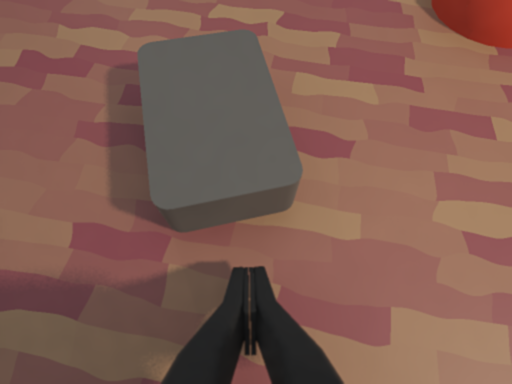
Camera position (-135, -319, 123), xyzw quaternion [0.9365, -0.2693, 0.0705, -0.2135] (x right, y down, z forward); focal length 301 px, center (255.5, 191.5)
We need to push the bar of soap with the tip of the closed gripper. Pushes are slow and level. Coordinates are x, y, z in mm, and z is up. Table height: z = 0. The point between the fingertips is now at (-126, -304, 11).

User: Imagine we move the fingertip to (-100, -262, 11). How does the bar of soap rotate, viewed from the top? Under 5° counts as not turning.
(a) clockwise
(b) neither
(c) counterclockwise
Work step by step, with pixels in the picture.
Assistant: The push goes from (249, 284) to (249, 164).
In the picture, it goes mostly up.
The center of mass is at (214, 124).
The push's line passes right of the center of mass.
Pushing up, right of the center of mass, turns it counterclockwise.
Answer: c

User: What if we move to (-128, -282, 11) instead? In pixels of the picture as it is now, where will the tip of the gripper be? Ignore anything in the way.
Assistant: (213, 236)
